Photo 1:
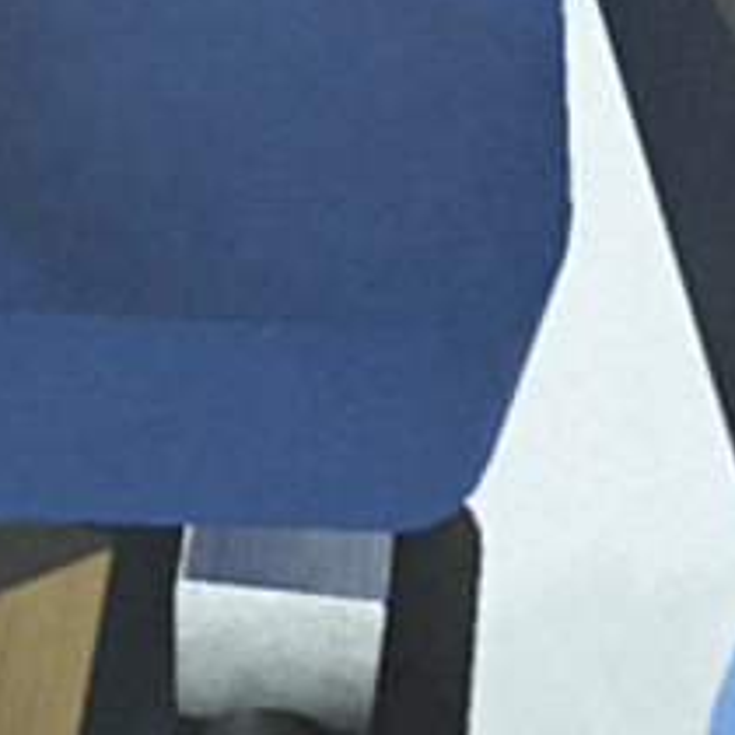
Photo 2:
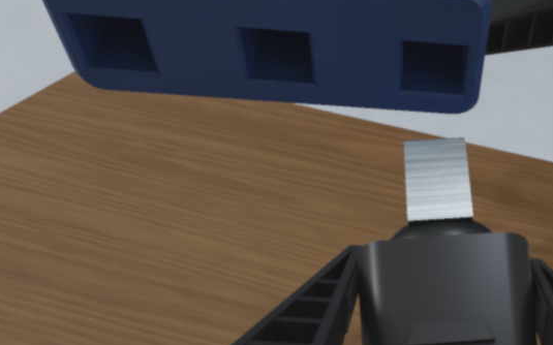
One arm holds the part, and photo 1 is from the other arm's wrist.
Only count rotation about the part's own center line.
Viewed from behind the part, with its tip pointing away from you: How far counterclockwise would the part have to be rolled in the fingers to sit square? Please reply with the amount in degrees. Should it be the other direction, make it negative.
-5.3

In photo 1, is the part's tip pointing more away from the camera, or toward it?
Toward

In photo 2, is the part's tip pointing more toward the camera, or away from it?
Away

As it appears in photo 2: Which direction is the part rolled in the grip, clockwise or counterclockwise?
Counterclockwise

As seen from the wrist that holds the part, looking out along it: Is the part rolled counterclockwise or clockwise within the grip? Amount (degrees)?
5.3 degrees counterclockwise

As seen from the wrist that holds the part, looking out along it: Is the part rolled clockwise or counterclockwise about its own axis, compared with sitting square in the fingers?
Counterclockwise
